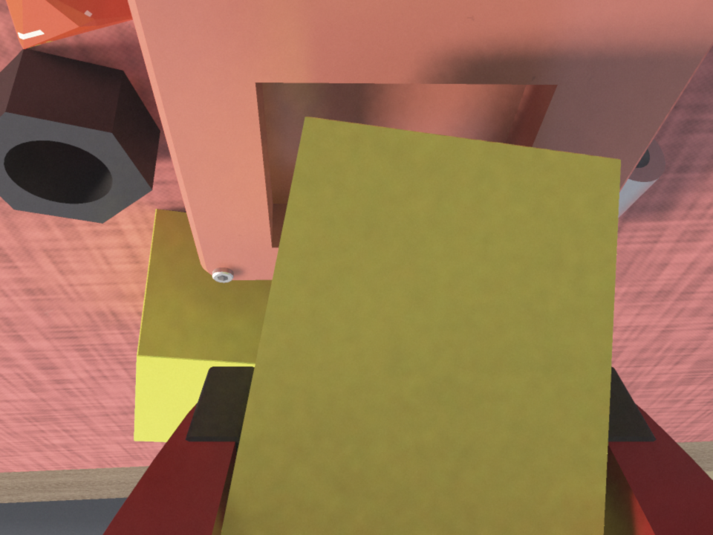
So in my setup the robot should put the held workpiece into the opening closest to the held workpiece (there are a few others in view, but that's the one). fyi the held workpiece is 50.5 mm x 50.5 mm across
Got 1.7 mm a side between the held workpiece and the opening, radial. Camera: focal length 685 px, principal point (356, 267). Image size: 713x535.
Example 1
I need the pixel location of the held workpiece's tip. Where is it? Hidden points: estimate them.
(443, 199)
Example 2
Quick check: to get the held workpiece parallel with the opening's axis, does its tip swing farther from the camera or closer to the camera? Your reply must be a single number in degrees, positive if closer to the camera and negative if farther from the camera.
-12
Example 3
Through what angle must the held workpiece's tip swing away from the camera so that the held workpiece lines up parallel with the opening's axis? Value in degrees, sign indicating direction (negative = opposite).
12
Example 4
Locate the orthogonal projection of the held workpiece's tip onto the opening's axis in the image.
(397, 220)
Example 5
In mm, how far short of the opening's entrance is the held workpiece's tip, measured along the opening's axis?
10.7 mm
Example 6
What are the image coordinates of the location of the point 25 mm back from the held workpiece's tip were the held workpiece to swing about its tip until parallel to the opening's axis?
(458, 314)
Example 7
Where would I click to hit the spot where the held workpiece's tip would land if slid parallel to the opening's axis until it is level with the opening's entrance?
(437, 156)
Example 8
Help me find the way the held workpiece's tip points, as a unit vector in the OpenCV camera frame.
[0.16, -0.94, 0.29]
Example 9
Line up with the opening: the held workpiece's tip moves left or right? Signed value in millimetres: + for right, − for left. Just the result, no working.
-9.5
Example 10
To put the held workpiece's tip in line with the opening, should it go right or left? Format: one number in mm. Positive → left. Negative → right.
9.5
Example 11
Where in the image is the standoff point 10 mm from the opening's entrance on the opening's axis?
(397, 217)
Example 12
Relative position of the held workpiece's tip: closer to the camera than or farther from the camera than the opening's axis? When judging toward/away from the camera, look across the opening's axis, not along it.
Closer
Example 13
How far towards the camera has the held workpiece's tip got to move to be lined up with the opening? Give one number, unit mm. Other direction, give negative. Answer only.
-5.4
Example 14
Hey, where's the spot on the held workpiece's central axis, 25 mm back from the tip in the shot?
(427, 323)
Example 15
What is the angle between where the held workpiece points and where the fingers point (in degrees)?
47
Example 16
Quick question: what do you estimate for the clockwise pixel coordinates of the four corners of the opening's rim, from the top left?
(255, 82), (557, 84), (491, 246), (271, 247)
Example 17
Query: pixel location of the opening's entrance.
(393, 178)
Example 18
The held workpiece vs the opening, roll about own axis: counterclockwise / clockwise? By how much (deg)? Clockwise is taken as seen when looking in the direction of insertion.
3° counterclockwise
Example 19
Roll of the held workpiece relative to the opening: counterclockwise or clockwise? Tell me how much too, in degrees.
3° counterclockwise
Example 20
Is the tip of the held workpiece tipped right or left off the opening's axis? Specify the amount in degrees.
13° right
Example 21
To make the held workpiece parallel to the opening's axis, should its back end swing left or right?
Right
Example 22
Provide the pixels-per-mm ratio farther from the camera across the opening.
2.9
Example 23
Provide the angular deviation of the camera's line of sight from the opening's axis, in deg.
52
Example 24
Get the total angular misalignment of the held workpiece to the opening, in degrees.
17
